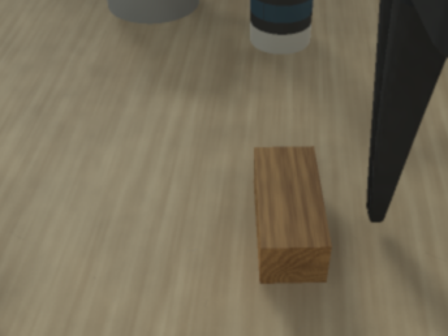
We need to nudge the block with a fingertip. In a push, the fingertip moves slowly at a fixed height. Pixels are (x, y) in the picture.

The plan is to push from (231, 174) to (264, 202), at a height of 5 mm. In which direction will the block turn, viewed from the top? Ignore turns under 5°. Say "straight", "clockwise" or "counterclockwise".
clockwise
